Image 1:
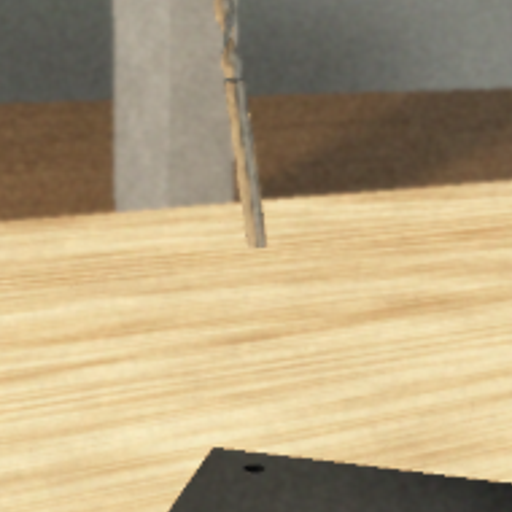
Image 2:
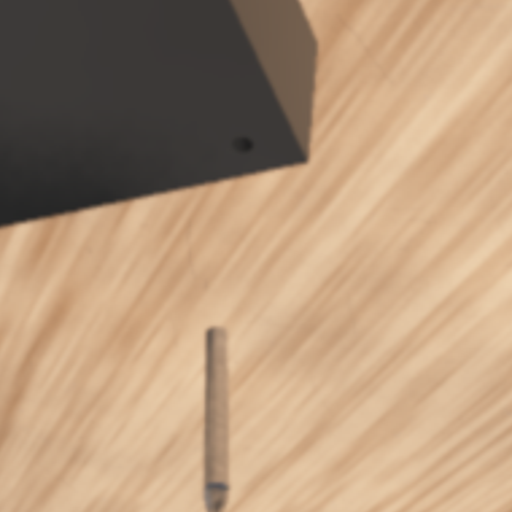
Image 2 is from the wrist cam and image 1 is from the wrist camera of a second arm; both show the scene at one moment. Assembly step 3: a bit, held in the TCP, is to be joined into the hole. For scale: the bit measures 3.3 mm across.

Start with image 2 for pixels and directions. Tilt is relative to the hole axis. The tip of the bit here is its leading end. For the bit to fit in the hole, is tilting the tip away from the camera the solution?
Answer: No

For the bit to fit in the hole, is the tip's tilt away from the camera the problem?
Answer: Yes

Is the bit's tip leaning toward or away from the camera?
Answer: It's leaning away from the camera.

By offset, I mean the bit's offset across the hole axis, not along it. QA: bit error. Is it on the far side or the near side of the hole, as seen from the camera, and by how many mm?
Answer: Near side, 1.1 mm

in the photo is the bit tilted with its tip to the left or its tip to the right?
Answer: left

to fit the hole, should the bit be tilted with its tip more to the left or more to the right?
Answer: right

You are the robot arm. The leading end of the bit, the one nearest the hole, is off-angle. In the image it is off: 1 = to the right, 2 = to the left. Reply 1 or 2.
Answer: 2
